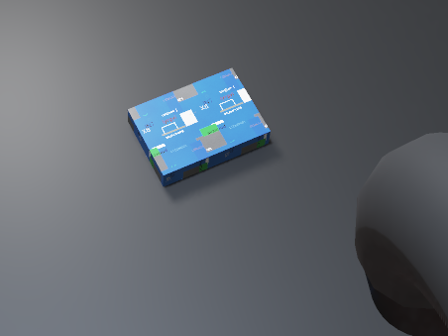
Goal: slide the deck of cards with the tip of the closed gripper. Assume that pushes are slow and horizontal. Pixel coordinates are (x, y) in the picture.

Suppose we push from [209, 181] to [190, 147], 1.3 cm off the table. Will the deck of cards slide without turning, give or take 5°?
No
